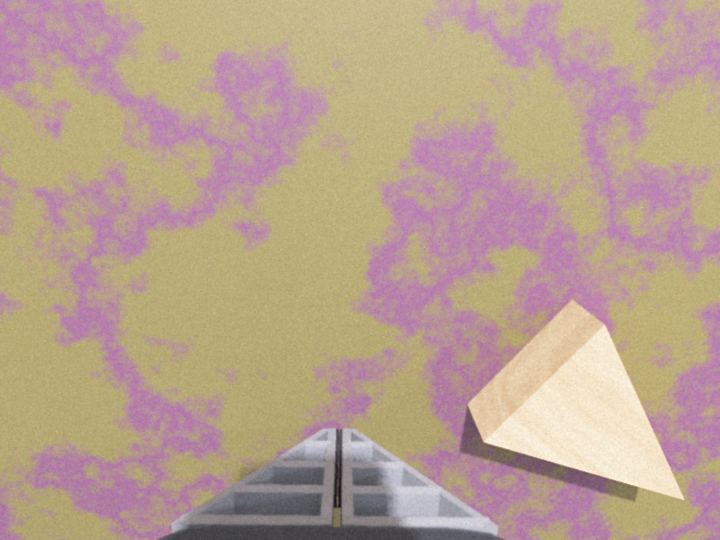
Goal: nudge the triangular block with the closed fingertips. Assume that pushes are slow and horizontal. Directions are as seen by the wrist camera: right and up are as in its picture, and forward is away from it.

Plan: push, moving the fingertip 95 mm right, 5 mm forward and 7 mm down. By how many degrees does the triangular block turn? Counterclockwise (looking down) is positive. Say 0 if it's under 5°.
10

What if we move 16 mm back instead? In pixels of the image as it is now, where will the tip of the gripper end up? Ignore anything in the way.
[336, 463]

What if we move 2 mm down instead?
[339, 448]
